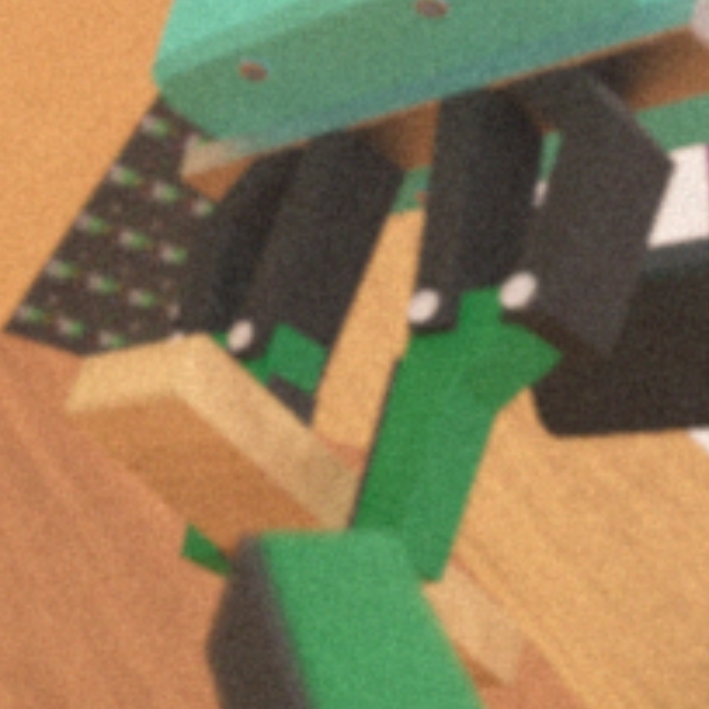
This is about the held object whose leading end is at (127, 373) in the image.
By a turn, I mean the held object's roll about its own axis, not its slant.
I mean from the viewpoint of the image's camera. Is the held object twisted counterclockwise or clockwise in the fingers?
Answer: counterclockwise
